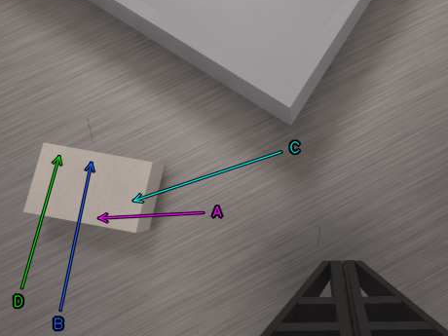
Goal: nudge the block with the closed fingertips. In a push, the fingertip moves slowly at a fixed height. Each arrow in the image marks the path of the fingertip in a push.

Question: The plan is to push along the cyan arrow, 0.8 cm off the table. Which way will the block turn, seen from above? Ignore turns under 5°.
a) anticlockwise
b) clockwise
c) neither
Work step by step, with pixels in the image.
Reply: The push goes from (281, 151) to (134, 200).
In the image, it goes mostly left.
The center of mass is at (97, 187).
The push's line passes below the center of mass.
Pushing left, below the center of mass, turns it clockwise.
Answer: b
